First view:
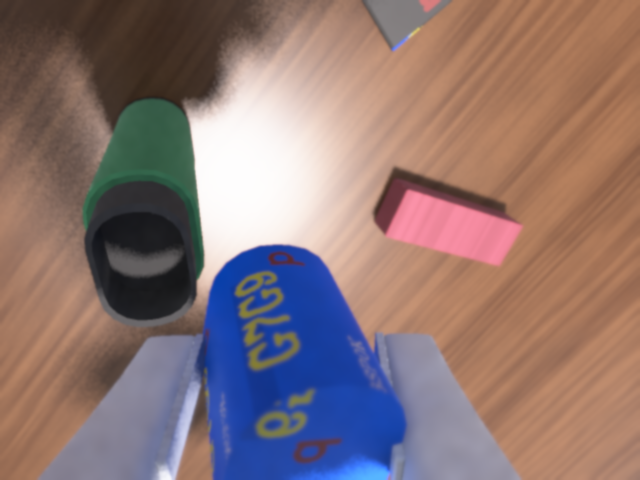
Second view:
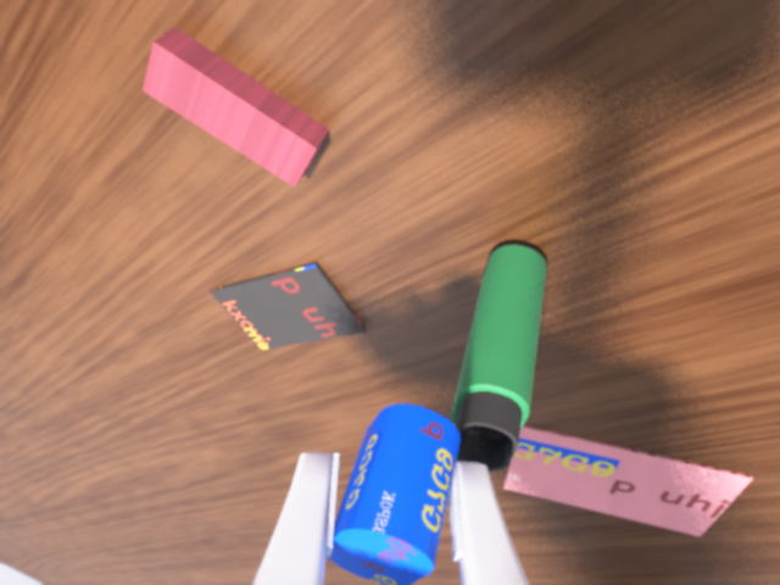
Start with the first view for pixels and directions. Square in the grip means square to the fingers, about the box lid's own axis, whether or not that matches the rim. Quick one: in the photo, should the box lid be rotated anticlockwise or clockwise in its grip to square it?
It should be rotated anticlockwise in its grip.
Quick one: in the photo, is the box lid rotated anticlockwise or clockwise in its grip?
It's rotated clockwise in its grip.
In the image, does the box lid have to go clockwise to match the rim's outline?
No.
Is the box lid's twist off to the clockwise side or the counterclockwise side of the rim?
clockwise
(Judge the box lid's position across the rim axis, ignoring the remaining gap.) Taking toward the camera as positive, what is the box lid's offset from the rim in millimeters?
-6.4 mm
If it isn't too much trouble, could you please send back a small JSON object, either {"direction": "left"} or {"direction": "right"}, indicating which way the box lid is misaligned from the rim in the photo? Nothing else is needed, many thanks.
{"direction": "right"}
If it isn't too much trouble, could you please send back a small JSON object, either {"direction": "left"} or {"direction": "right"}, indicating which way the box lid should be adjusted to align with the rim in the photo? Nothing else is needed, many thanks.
{"direction": "left"}
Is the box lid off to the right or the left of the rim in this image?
The right
